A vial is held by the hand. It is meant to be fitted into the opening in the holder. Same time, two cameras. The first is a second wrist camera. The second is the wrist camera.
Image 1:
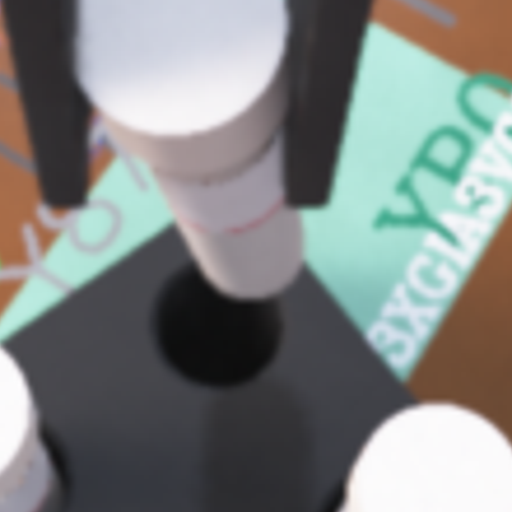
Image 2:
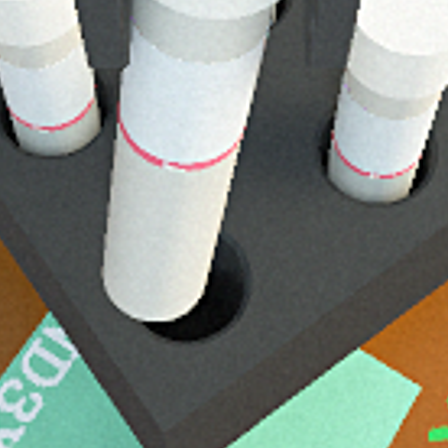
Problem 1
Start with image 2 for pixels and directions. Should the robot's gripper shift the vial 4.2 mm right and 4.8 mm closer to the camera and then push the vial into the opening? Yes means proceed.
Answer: No. That move goes the wrong way. Tilt the vial's back end 7° left and 6° closer to the camera, pivoting on its tip. Move the vial 4.2 mm right and 4.8 mm farther from the camera. Then push it straight in.
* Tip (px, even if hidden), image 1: (252, 246)
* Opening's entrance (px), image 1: (219, 323)
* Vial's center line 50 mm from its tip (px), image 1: (213, 134)
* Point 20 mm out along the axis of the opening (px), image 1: (222, 280)
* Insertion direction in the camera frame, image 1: [0.00, 0.38, 0.93]
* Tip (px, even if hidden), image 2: (154, 276)
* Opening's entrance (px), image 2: (186, 280)
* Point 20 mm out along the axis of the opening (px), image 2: (183, 228)
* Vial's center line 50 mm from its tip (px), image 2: (192, 53)
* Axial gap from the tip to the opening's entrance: 16.9 mm
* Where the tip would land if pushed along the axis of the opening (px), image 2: (158, 317)
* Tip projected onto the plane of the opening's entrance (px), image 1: (247, 285)

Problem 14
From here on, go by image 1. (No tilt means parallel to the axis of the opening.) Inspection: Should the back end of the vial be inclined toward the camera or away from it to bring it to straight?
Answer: The back end should be inclined 7° away from the camera.
